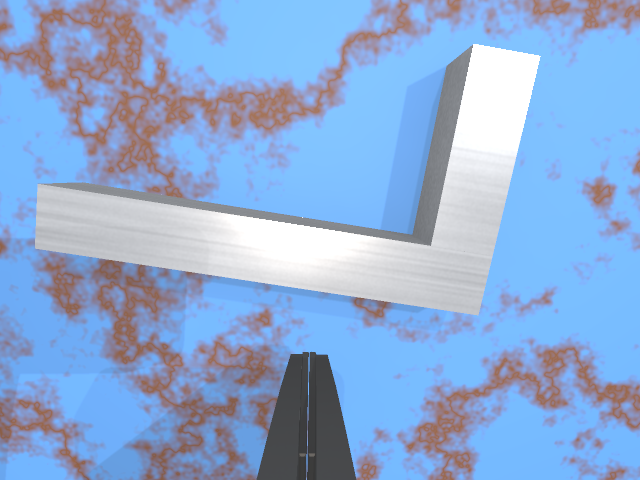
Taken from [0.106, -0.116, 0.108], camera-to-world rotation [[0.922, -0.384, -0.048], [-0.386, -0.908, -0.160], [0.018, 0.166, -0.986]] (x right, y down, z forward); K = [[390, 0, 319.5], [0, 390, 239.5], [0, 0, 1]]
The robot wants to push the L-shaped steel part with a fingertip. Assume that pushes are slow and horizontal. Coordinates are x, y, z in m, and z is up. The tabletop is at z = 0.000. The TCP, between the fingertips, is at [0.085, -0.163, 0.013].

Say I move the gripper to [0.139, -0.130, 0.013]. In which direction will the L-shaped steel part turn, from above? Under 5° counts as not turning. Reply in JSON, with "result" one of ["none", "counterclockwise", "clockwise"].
{"result": "counterclockwise"}
